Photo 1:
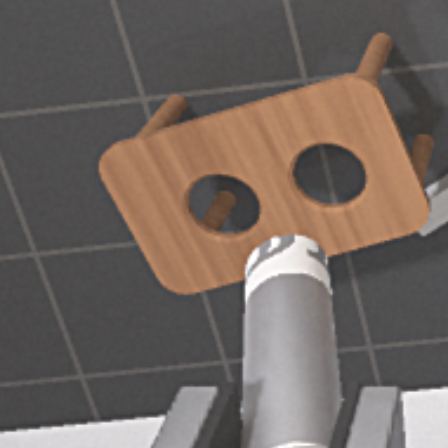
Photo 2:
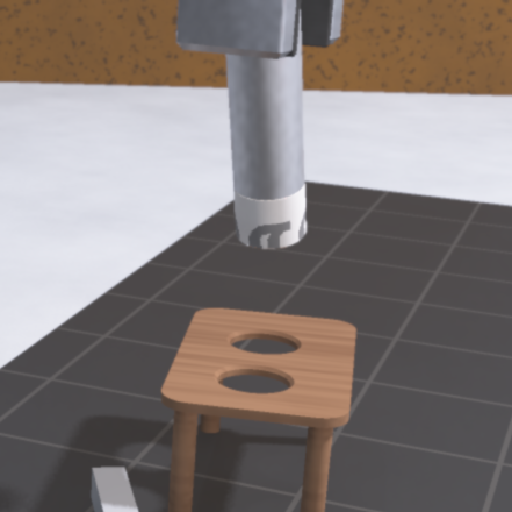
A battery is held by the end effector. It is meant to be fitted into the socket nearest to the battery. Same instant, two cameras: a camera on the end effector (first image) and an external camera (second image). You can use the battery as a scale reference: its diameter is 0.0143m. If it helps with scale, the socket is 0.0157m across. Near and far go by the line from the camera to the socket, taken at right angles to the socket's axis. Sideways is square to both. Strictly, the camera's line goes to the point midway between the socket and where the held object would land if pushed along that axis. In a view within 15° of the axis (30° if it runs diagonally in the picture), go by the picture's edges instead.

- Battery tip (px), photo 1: (287, 267)
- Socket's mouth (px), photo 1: (328, 178)
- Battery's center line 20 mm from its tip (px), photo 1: (290, 340)
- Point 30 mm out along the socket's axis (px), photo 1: (291, 264)
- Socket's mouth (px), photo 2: (253, 378)
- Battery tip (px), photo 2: (270, 232)
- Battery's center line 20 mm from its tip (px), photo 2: (267, 145)
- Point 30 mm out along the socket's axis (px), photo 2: (264, 243)
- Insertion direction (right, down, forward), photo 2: [-0.03, 0.95, 0.32]
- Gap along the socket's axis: 33 mm
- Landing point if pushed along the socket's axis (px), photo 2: (258, 379)
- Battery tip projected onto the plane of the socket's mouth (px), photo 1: (328, 173)
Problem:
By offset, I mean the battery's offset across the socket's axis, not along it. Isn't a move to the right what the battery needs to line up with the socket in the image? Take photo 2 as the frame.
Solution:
No
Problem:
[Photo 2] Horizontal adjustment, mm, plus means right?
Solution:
-1 mm
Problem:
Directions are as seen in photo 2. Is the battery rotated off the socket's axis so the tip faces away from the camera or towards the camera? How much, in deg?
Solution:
Away, 15°
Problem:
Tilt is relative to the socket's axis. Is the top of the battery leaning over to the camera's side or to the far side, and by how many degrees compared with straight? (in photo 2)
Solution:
To the camera's side, 15 degrees.
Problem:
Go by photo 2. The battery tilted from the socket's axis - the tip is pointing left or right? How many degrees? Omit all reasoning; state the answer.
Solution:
Right, 6°
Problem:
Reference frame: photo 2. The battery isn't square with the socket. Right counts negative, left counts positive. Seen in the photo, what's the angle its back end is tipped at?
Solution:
6°
